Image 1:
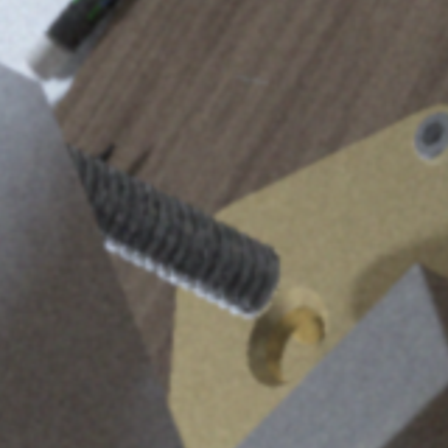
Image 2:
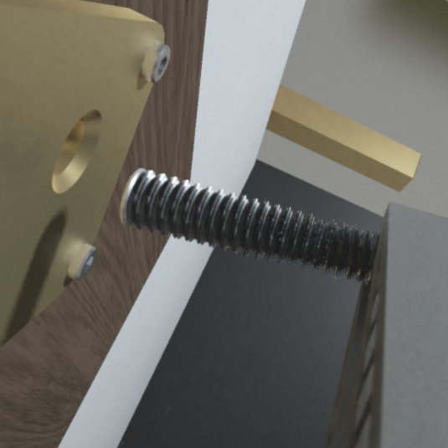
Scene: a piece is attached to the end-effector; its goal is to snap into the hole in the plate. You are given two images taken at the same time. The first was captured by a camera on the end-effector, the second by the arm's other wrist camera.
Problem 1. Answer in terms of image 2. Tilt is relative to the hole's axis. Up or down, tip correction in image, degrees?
Up 8.7°
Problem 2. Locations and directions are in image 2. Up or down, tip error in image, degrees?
Down 8.7°
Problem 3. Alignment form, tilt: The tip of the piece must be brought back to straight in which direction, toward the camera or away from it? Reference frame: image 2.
The tip must be brought back 5.4° toward the camera.
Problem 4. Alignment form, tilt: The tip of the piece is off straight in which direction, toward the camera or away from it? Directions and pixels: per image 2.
The tip is off straight by 5.4° away from the camera.
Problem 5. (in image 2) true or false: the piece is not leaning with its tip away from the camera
false
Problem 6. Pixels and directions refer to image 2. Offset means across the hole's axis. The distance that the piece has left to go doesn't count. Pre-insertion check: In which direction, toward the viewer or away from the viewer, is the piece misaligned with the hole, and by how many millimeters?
Away from the viewer, 2.1 mm
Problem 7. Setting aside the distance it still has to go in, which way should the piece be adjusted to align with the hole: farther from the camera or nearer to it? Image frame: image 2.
Nearer
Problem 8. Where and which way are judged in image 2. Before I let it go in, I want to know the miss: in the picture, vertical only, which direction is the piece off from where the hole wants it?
Down
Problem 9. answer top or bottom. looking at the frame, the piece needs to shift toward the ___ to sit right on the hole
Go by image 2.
top
